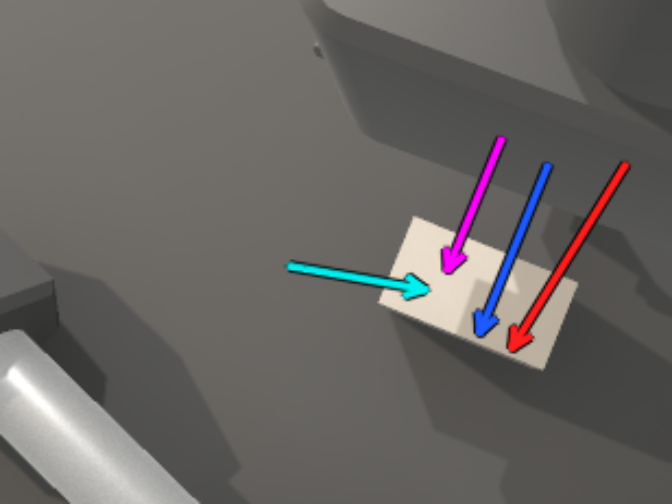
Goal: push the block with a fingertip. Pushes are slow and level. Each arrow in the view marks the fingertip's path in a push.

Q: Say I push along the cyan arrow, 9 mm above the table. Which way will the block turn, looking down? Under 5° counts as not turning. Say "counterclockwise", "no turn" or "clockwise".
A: no turn
